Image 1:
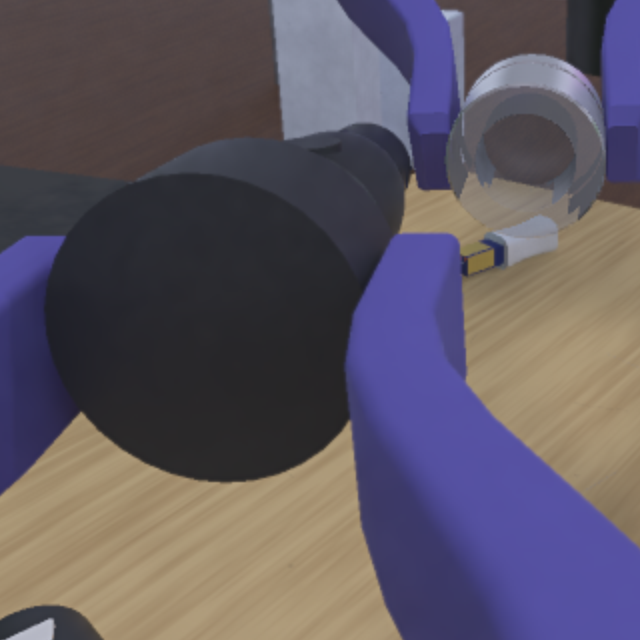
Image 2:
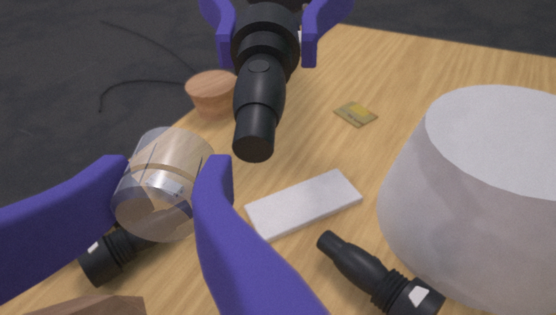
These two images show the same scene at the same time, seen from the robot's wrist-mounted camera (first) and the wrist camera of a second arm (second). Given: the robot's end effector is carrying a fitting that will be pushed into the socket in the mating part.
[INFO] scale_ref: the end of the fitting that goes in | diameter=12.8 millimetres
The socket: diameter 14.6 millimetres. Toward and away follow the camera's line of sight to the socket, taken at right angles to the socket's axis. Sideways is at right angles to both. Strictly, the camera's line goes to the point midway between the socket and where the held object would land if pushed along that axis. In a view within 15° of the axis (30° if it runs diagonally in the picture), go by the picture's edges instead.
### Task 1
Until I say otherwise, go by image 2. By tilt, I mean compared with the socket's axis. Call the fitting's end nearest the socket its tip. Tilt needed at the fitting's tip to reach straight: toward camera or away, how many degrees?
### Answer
Toward, 3.8°
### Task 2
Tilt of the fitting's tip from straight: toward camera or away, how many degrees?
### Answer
Away, 3.8°
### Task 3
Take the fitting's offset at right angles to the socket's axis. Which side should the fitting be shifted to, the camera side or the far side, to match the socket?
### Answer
The far side, 7.7 mm.
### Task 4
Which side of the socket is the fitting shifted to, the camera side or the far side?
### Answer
The camera side, 7.7 mm.
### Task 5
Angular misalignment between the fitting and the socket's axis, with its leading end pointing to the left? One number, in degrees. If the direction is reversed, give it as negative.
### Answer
-1.2
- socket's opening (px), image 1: [525, 163]
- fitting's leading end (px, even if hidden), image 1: [367, 166]
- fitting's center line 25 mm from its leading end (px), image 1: [325, 210]
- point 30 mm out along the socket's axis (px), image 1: [510, 234]
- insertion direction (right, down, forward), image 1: [0.04, -0.36, 0.93]
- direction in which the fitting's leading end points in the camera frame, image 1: [0.05, -0.30, 0.95]
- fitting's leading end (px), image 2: [252, 150]
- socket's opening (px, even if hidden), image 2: [178, 155]
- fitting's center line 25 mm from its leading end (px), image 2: [259, 97]
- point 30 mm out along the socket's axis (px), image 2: [198, 97]
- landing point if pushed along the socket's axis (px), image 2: [251, 155]
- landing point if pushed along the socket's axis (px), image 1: [370, 162]
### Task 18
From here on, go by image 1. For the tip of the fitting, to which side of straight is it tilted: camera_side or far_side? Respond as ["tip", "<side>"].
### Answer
["tip", "far_side"]
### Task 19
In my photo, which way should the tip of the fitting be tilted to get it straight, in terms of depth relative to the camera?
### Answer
Toward the camera
